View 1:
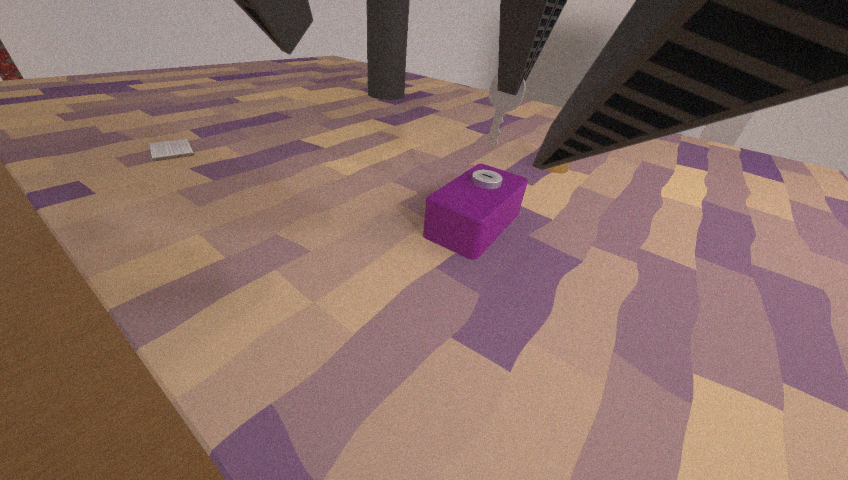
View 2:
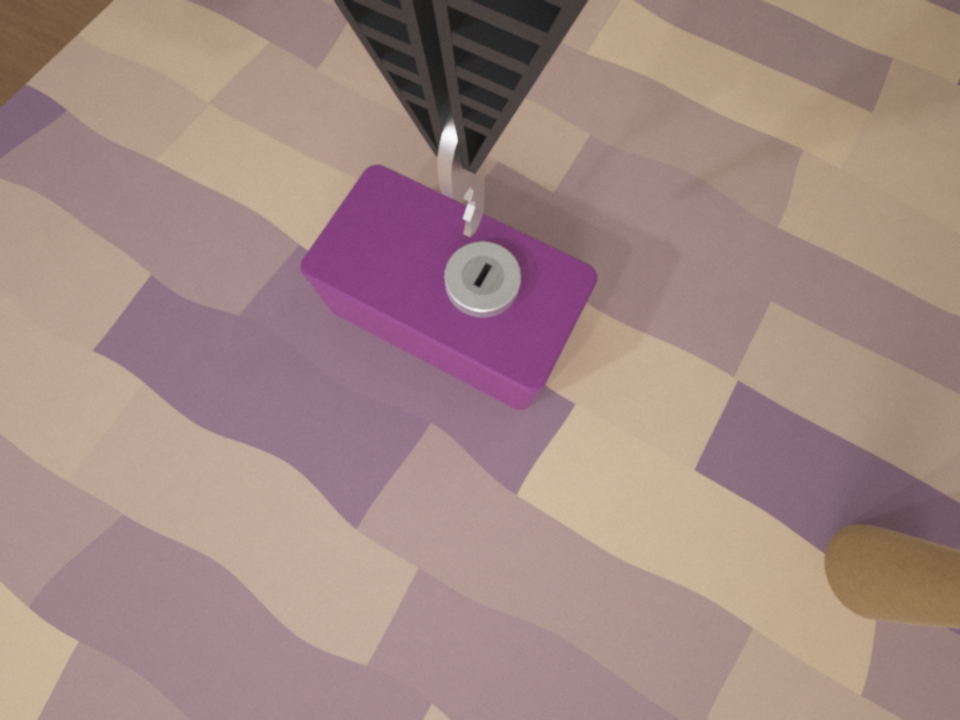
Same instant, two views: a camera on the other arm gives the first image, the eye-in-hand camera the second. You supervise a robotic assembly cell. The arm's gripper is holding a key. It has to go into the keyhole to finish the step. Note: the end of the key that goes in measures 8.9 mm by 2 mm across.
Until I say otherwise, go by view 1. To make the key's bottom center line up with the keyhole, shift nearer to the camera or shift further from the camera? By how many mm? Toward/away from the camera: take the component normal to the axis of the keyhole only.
Further, 4 mm

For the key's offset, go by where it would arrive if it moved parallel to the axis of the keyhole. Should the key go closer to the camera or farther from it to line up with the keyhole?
Farther

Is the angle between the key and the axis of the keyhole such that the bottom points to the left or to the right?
Left

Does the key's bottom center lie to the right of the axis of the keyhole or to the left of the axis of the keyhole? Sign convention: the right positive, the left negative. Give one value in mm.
-1

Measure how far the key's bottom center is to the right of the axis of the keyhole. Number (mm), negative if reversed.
-1

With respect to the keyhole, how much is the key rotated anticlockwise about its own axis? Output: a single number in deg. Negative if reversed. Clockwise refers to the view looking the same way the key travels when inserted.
1.5
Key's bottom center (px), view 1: [491, 146]
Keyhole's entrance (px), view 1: [487, 175]
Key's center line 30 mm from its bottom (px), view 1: [502, 108]
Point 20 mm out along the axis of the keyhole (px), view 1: [491, 154]
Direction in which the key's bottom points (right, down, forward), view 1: [-0.14, 0.79, 0.60]
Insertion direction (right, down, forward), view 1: [-0.07, 0.80, 0.59]
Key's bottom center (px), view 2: [473, 227]
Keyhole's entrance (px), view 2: [482, 275]
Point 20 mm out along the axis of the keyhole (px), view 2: [484, 247]
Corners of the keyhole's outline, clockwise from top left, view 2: [485, 262], [492, 265], [479, 288], [472, 284]
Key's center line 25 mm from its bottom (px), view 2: [473, 179]
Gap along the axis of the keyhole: 28 mm
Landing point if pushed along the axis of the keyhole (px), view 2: [473, 270]
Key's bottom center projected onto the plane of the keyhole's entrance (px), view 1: [485, 177]

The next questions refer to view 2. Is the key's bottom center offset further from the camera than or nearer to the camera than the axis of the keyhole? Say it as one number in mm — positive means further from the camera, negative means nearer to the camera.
2

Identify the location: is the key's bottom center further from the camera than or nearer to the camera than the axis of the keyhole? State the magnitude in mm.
Further, 2 mm

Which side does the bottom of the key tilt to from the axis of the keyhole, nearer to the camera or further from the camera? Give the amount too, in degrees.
Further, 3.9°
